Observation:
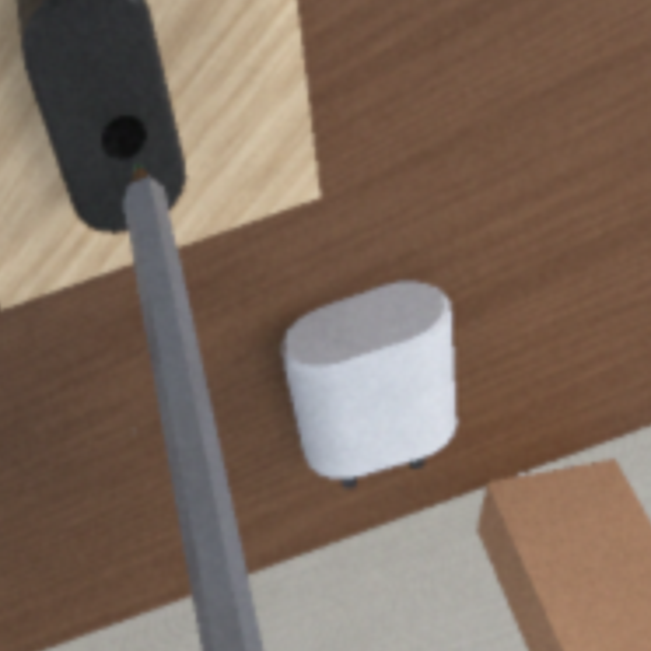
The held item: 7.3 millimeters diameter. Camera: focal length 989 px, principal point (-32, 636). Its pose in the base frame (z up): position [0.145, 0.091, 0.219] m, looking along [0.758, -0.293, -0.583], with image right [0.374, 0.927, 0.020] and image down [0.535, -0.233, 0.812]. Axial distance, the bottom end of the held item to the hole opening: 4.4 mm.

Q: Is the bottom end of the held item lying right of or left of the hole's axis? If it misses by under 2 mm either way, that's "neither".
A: neither
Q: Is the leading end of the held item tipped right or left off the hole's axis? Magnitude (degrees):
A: right, 1°
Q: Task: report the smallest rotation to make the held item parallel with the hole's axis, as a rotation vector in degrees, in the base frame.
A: [-1, -3, 0]
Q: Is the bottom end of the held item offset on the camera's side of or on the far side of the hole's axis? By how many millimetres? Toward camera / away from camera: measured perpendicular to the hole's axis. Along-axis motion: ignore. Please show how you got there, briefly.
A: Leading end at (137, 166), hole at (123, 137)
Gap along the axis ≈ 4.4 mm
Pushed straight in, it lands at (134, 153)
Its miss has a component of 18.3 px away from the camera
Scale that way ≈ 5.27 px/mm
Offset = 18.3 / 5.27 = 3.5 mm
Answer: far side, 3.5 mm
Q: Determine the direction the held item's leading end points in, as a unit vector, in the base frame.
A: [-0.04, 0.02, -1.00]
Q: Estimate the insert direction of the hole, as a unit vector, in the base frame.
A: [0.00, 0.00, -1.00]
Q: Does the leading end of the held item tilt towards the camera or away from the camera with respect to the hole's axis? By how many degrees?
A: towards, 3°
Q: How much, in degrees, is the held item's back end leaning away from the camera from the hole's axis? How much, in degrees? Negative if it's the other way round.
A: +3
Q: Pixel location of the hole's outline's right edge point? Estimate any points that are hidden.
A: (146, 130)
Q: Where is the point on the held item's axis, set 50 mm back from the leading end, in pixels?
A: (175, 357)
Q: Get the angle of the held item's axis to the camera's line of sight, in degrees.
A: 33°
